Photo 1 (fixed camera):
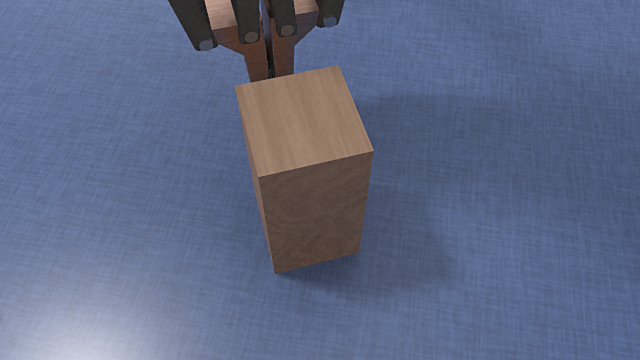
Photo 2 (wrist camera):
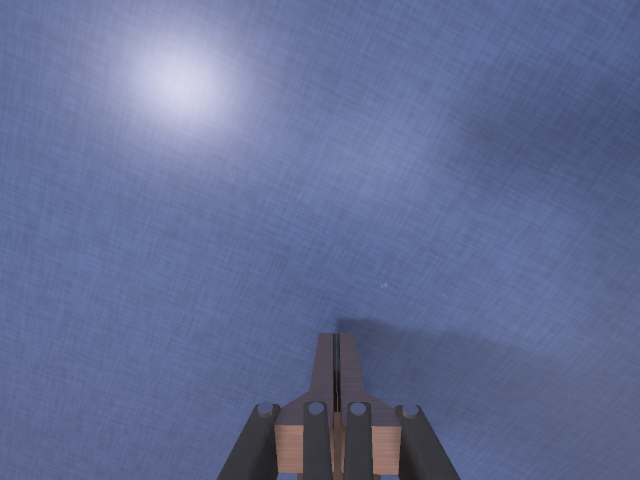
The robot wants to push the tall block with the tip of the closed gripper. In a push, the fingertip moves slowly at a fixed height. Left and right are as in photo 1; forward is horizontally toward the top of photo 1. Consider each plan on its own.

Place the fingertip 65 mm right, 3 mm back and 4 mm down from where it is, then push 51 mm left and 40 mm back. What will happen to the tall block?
It slides, and turns counterclockwise by about 70° (seen from above).

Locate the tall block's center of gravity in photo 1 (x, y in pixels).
(303, 178)

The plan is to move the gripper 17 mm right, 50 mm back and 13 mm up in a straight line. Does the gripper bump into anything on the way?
Yes

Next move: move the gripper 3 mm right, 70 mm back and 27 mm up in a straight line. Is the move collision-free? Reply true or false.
false
